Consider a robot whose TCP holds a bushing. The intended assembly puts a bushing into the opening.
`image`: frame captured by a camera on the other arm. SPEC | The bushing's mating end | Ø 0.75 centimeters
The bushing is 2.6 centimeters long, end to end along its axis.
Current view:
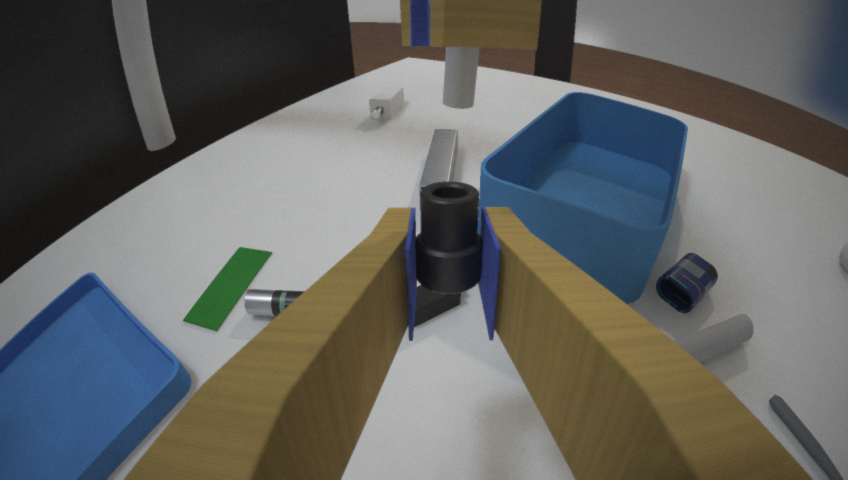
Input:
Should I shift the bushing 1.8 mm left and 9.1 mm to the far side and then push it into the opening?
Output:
No. That move goes the wrong way. Tilt the bushing's back end 4° left and 10° to the far side, pivoting on its leading end. Move the bushing 1.8 mm left and 9.1 mm to the near side. Then slide it straight in.
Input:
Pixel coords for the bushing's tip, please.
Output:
(458, 103)
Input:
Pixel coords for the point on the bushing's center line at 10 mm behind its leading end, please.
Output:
(461, 63)
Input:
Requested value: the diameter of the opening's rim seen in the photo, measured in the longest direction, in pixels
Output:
35
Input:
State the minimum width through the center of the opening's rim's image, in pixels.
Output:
13
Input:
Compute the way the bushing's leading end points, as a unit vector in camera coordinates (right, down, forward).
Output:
[-0.05, 0.79, 0.61]
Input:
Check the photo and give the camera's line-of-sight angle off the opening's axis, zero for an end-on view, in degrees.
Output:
69
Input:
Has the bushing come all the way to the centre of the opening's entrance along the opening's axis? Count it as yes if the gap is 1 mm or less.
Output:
no
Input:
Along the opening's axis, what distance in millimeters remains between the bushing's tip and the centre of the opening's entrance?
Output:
19.2 mm
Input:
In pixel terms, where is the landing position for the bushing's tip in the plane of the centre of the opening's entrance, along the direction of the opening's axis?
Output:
(457, 178)
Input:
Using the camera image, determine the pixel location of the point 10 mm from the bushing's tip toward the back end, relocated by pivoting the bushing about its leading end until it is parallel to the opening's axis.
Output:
(458, 62)
